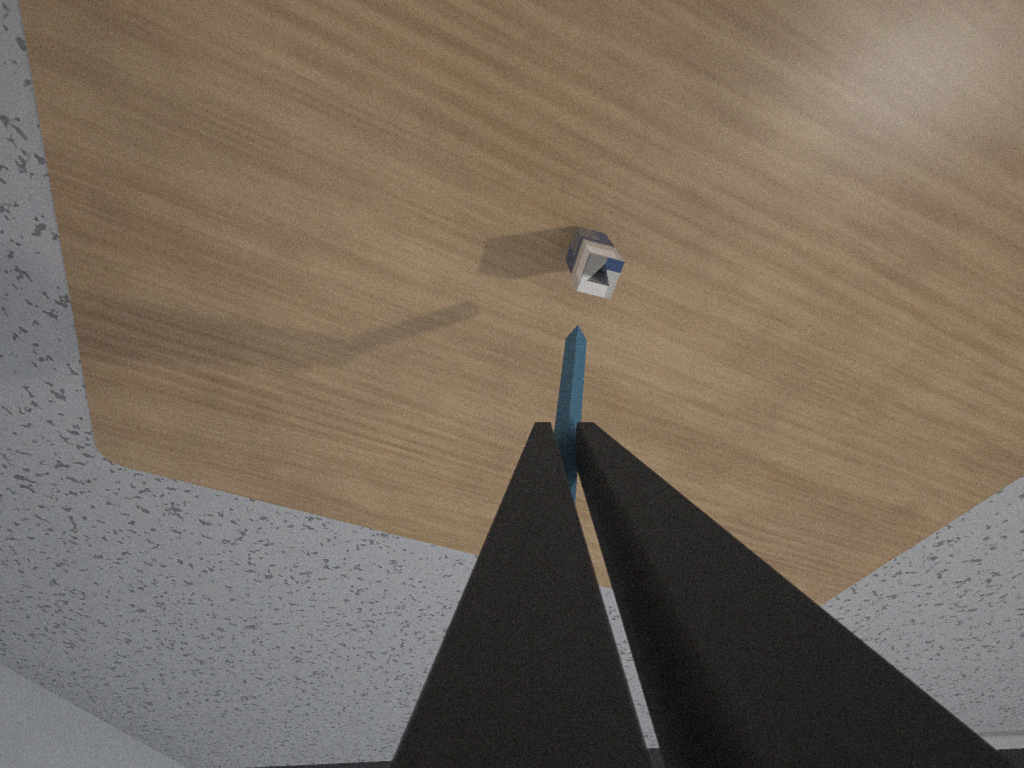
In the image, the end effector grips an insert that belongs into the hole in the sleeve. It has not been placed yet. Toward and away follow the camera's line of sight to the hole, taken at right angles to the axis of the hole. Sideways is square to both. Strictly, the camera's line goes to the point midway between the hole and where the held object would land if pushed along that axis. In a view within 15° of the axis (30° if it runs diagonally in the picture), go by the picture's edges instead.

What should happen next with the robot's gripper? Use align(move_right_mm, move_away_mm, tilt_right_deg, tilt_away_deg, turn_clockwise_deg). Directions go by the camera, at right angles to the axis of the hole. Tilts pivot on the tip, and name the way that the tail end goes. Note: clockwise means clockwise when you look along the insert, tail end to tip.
align(16.3, -17.8, 13, -7, 14)
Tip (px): (576, 334)
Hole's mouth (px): (600, 277)
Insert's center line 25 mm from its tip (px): (572, 376)
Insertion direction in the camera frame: [0.00, -0.56, 0.83]
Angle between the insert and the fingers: 31.9°
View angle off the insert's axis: 38.3°
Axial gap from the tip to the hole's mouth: 4 mm
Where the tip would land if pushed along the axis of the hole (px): (575, 330)
